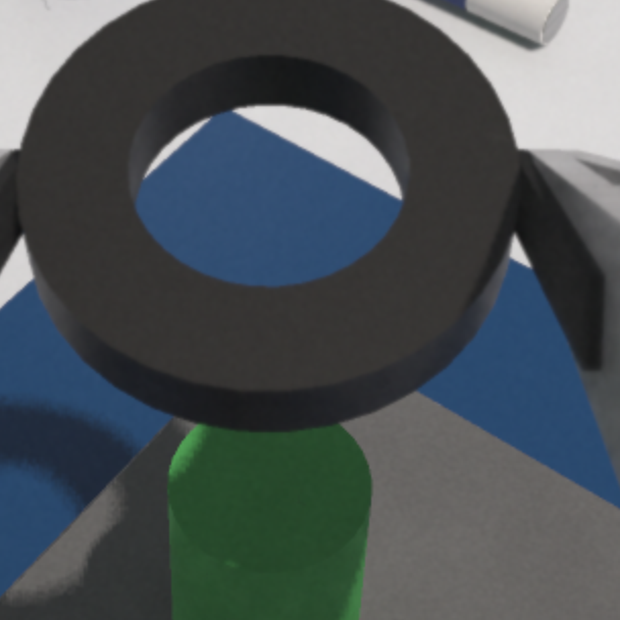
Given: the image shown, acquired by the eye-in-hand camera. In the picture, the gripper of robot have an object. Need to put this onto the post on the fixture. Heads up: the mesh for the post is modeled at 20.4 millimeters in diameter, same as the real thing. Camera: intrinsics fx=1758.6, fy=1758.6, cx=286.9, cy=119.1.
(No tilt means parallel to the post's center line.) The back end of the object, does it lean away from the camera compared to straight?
No
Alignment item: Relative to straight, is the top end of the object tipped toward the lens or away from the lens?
The top end is tipped 10° toward the lens.
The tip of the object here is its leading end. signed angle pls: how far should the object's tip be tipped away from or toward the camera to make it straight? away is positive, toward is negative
-10°
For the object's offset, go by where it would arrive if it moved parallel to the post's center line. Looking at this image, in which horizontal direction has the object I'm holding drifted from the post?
To the left.
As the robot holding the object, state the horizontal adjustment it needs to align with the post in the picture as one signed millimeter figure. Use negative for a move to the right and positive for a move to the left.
-1 mm
